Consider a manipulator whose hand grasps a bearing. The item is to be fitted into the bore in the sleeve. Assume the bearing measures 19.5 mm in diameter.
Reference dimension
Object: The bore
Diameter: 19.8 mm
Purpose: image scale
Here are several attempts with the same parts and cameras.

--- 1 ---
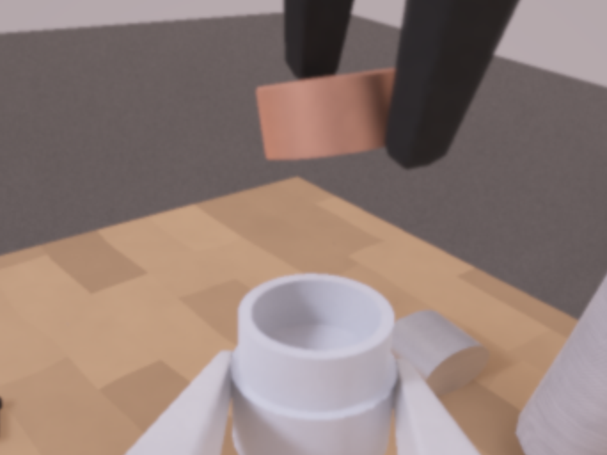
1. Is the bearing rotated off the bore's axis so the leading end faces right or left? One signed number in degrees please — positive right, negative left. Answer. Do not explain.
10
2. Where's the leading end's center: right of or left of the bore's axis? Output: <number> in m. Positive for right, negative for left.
0.0020
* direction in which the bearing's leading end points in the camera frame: [0.13, 0.93, 0.34]

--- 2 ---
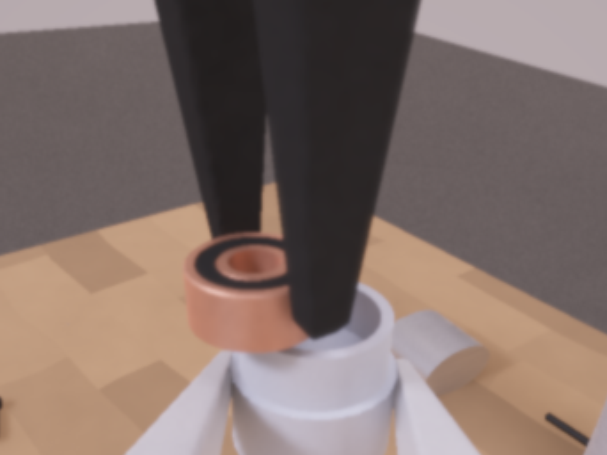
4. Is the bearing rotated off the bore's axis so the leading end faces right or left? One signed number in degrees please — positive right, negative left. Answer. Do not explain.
1
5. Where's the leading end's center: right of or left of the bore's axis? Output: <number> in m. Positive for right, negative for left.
-0.0089
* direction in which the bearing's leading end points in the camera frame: [-0.02, 0.84, 0.54]
